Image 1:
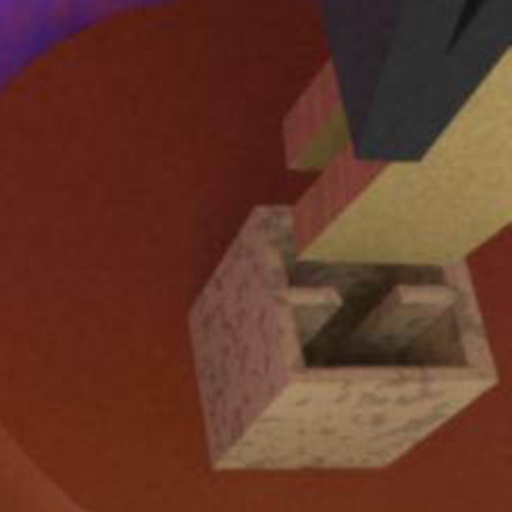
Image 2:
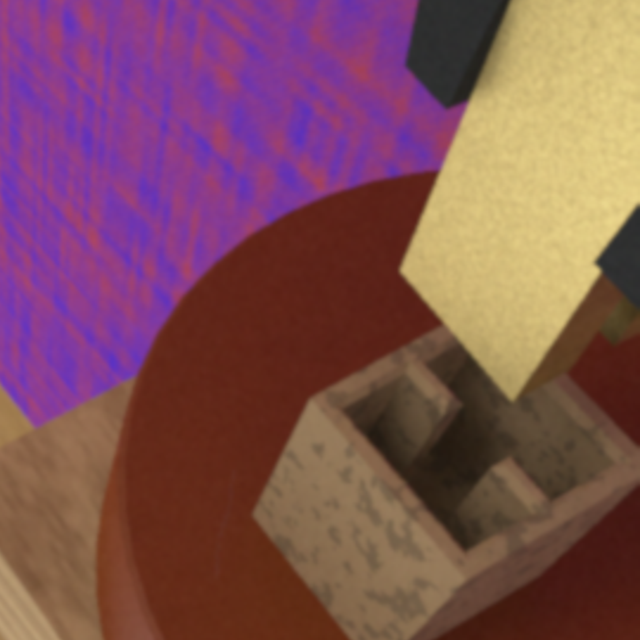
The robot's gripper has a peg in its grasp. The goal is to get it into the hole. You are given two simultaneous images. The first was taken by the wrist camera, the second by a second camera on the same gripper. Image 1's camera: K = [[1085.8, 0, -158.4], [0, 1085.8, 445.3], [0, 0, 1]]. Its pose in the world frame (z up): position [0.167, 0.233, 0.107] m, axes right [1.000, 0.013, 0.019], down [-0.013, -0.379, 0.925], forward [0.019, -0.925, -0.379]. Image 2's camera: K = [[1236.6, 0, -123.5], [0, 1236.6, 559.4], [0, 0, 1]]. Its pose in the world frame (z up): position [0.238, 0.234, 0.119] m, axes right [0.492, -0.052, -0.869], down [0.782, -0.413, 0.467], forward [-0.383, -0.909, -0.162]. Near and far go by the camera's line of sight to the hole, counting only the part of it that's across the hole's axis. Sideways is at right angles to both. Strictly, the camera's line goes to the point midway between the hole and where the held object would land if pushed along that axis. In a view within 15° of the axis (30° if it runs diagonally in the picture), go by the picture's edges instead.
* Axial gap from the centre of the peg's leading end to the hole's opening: 10 mm
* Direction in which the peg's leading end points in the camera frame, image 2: [0.16, 0.35, 0.92]
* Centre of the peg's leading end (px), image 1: (366, 191)
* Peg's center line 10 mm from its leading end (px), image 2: (582, 208)
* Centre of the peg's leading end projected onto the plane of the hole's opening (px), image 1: (316, 256)
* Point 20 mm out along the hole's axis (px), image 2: (603, 271)
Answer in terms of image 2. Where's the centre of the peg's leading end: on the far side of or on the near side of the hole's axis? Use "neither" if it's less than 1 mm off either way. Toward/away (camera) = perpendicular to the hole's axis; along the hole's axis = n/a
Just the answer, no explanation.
Far side
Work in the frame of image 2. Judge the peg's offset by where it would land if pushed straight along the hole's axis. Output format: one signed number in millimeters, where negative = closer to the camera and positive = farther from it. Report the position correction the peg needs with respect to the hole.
-5
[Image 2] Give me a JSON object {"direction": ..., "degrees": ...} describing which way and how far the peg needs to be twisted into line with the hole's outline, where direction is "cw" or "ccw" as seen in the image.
{"direction": "ccw", "degrees": 3}
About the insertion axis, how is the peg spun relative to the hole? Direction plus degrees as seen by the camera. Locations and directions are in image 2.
CW 3°
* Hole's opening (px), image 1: (372, 290)
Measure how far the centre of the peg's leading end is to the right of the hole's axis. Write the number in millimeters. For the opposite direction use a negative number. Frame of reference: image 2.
-3
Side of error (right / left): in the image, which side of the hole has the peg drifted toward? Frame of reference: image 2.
Left
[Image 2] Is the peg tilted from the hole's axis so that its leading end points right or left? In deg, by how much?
2 degrees right
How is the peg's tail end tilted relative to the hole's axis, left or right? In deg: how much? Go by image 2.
2 degrees left
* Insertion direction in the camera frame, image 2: [0.05, 0.41, 0.91]
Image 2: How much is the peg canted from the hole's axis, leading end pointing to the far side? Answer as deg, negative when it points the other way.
7
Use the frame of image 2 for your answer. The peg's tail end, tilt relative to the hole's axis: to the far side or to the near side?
Near side
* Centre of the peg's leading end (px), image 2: (531, 292)
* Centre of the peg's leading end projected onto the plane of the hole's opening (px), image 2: (477, 369)
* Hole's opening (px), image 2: (479, 431)
